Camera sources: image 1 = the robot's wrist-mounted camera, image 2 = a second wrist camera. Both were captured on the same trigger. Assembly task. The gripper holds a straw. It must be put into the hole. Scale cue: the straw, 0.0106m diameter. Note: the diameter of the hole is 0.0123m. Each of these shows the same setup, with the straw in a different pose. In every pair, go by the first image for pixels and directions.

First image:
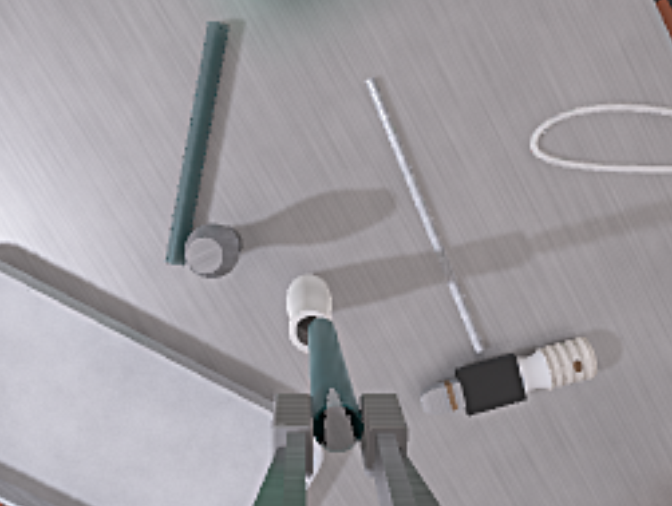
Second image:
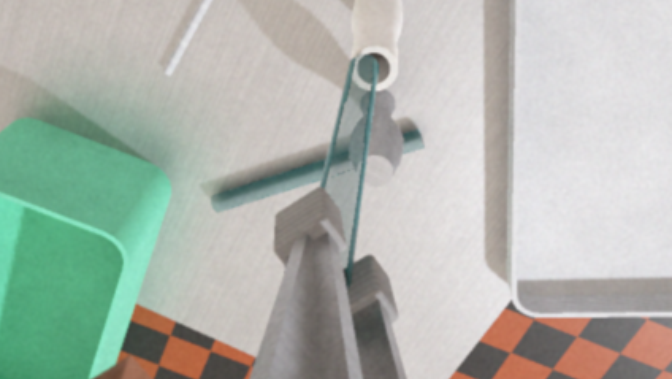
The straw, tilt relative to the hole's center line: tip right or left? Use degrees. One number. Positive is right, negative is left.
0.1
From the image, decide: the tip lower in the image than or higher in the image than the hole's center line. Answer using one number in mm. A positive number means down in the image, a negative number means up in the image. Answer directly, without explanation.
-1.4
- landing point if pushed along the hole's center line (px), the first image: [320, 327]
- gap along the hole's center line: 6.9 mm

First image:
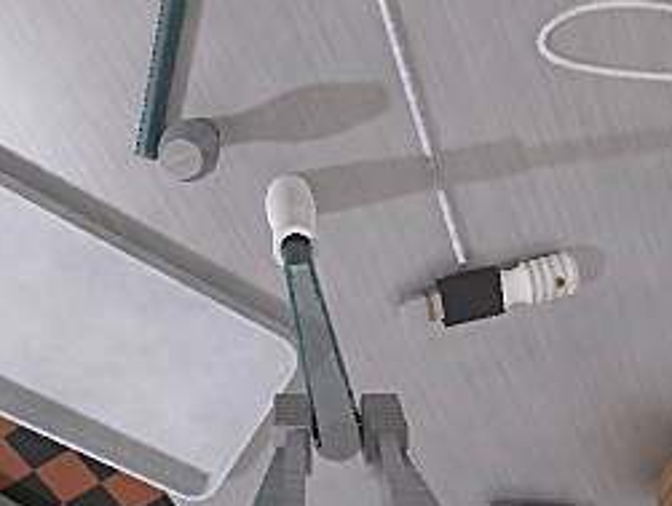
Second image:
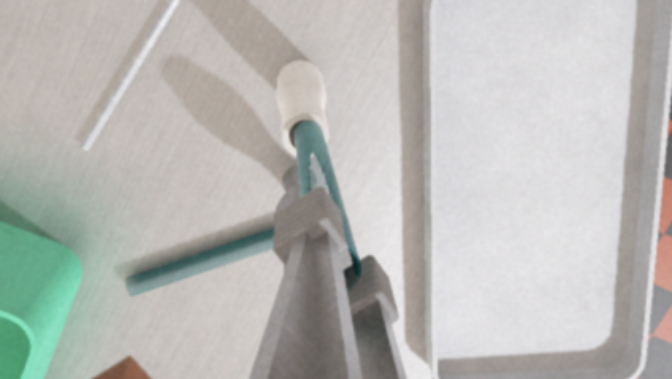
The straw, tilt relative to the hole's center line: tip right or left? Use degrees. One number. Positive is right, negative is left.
-1.9
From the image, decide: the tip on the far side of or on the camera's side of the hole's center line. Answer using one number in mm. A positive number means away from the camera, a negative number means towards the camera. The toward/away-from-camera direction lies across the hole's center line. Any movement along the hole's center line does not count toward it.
1.5
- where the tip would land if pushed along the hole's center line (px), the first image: [296, 253]
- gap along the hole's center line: 1.4 mm

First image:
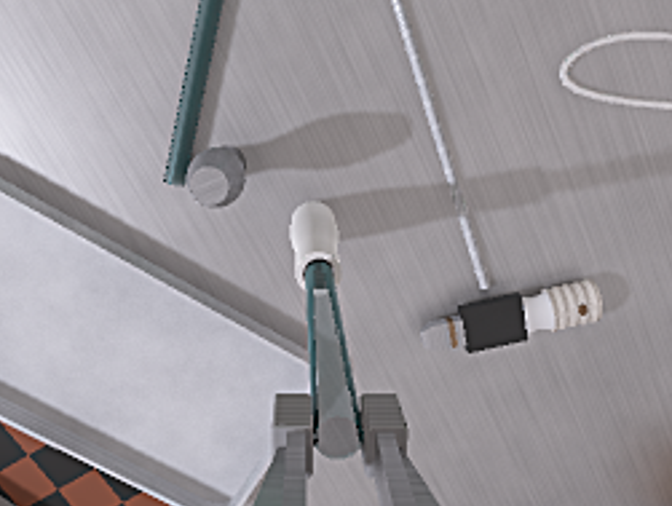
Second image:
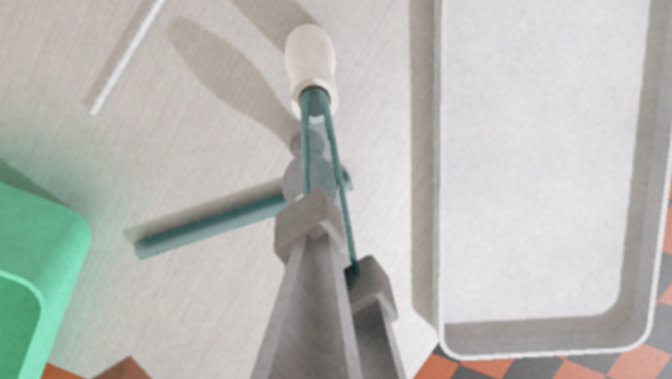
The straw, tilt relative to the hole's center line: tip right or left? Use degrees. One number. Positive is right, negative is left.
0.0
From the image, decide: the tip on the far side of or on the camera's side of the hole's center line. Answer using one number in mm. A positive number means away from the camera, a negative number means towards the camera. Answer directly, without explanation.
0.0
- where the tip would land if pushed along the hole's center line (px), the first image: [319, 274]
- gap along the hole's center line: 2.0 mm

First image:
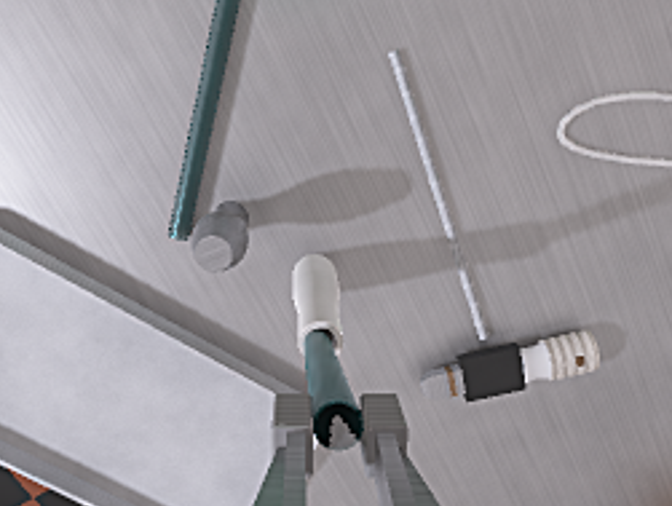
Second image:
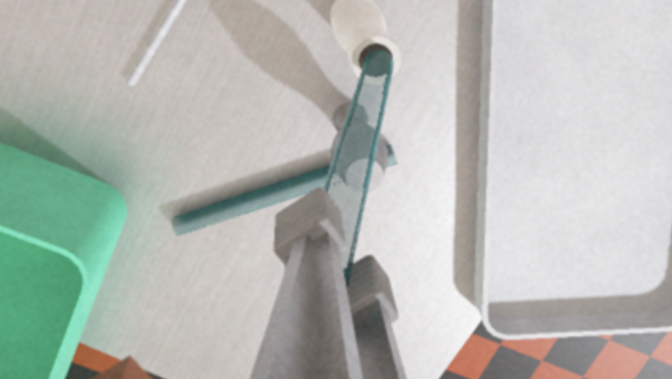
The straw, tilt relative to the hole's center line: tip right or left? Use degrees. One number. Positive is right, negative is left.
-1.6
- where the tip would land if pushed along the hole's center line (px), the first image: [316, 343]
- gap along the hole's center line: 1.4 mm
